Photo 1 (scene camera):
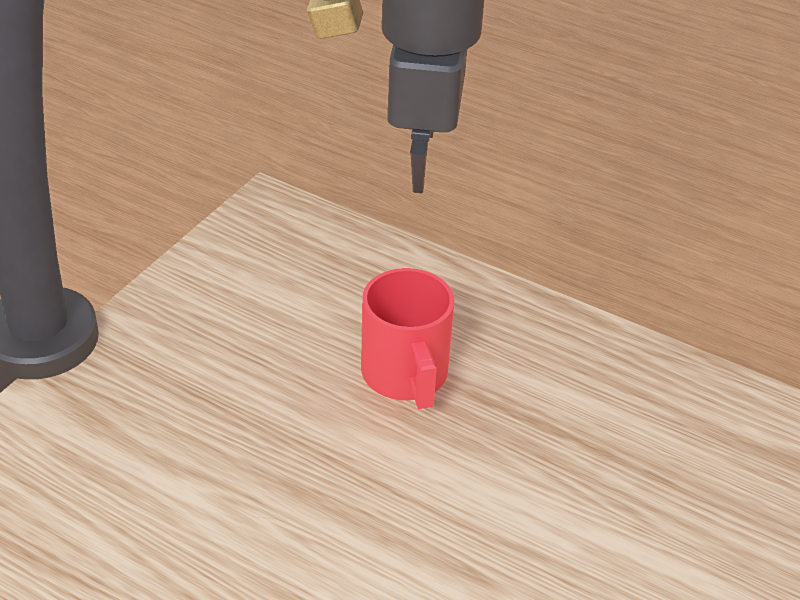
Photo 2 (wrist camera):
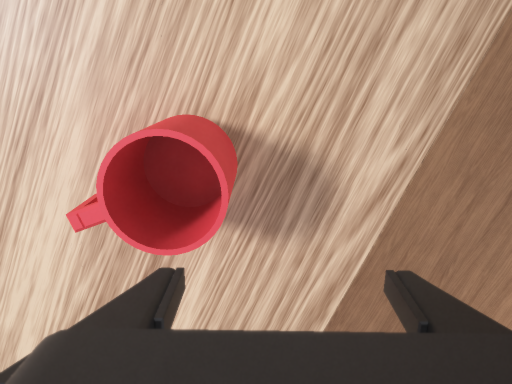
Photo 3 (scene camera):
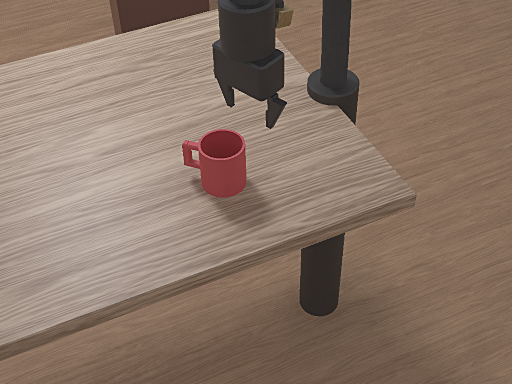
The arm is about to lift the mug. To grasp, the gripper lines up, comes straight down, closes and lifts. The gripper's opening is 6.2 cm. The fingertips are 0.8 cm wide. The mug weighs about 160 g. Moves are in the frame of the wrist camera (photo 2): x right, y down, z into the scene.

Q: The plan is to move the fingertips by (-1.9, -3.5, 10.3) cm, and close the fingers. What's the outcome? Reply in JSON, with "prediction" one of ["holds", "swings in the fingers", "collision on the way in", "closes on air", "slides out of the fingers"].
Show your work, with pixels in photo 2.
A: Open fingertips: (184, 177) and (291, 178)
Their height above the table: 5.0 cm
Way in: clear.
The fingers overlap it by 2.5 cm from their tips.
Width at the pads: 0.4 cm
Once gripped, the pads press on it head-on.
Weight: about 160 g
Center of mass: (170, 178), 3.9 cm horizontally from the middle of where it's gripped
The pads can hold that.
Answer: {"prediction": "holds"}

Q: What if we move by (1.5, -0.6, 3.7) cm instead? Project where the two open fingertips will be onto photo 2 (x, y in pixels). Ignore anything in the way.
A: (238, 243) and (389, 245)

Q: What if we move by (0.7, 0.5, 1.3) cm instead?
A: (211, 284) and (391, 286)

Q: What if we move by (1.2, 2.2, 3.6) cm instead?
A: (231, 310) and (384, 312)
